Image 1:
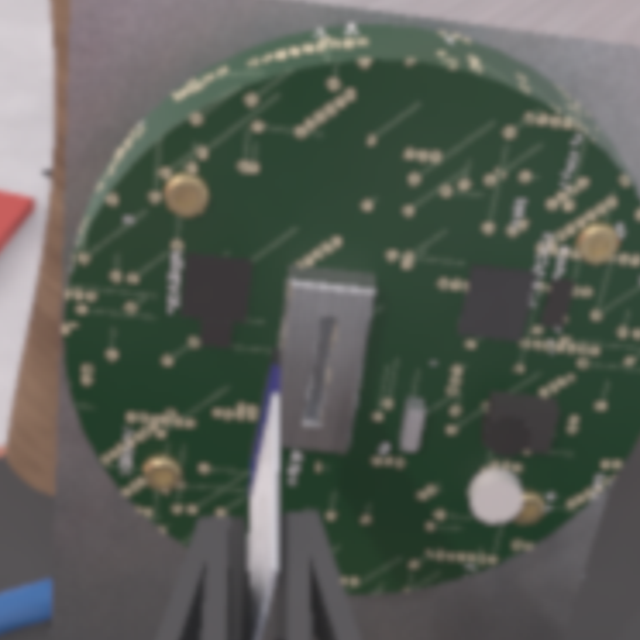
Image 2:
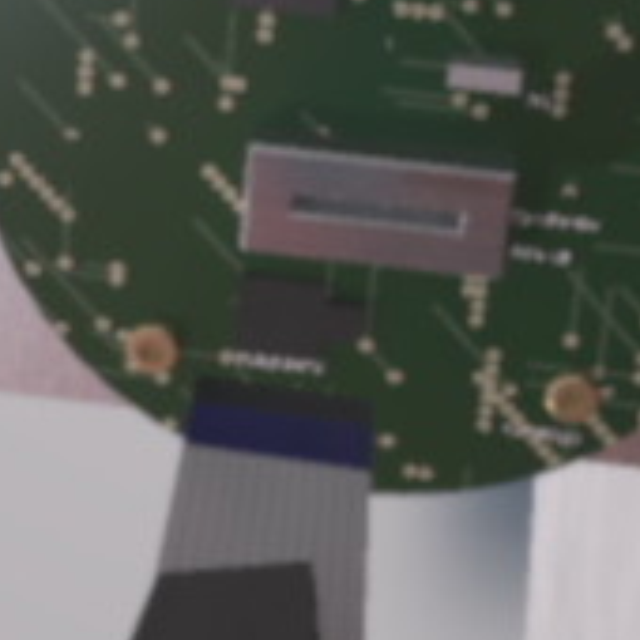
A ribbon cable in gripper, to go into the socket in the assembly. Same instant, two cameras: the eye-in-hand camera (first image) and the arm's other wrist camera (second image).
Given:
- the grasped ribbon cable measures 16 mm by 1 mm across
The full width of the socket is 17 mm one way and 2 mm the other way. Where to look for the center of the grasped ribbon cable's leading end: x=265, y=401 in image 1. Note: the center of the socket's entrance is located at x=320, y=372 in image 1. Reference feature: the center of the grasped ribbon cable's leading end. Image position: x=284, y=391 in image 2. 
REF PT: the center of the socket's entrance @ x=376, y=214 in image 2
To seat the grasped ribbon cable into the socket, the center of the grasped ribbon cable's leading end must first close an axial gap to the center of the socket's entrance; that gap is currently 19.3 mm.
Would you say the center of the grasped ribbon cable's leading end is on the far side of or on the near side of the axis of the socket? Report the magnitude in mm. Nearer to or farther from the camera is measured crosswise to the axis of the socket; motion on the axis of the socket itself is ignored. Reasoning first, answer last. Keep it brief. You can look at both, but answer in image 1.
Image 1: tip at x=265, y=401, socket at x=320, y=372
Image 2: tip at x=284, y=391, socket at x=376, y=214
Let g be the gap along the axis, d the offset away from image 1's camera, and s the offset to the right in image 1
s ≈ -7.4 mm
In image 1 it looks 3.2 mm out along the axis: 0.52 g + 0.86 d + 0.03 s = 3.2
In image 2 it looks -6.3 mm across the axis (right is positive): 0.99 d - 0.17 s = -6.3
Solving: g = 19.2 mm, d = -7.6 mm
Answer: 7.6 mm to the near side
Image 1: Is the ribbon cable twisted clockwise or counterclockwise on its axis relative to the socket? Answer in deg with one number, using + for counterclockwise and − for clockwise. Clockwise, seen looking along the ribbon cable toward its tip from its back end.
-3
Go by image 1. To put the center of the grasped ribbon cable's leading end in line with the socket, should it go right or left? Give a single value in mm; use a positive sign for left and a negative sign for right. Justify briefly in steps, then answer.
Tip at x=265, y=401, socket at x=320, y=372
Gap along the axis ≈ 19.3 mm
Pushed straight in, it lands at x=265, y=325
Its miss has a component of 53.5 px left
Scale that way ≈ 7.24 px/mm
Offset = 53.5 / 7.24 = 7.4 mm
Answer: -7.4
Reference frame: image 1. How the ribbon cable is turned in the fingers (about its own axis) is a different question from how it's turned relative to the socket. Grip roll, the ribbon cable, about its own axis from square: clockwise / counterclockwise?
clockwise
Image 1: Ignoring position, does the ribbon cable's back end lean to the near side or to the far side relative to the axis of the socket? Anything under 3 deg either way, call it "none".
none
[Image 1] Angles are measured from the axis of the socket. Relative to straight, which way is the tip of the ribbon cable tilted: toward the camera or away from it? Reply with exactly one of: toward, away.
toward
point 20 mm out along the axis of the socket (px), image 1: x=325, y=452
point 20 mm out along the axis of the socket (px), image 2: x=363, y=320
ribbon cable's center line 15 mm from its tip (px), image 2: x=271, y=500
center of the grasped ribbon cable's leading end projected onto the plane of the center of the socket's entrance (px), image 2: x=305, y=282
